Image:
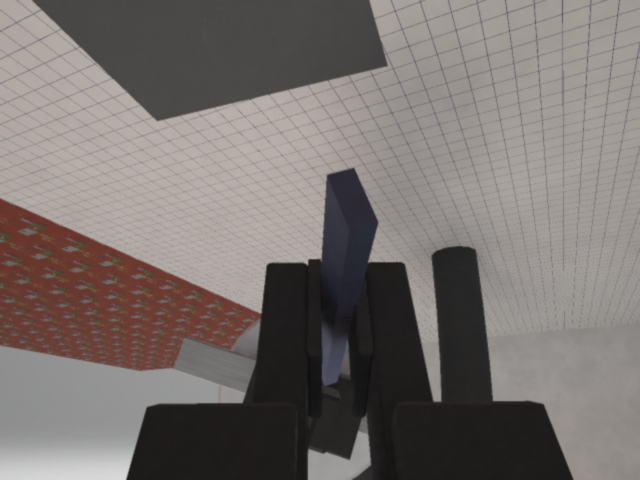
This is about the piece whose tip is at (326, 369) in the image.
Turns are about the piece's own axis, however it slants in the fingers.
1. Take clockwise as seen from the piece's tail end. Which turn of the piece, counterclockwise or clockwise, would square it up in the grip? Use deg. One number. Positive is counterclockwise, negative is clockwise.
-18
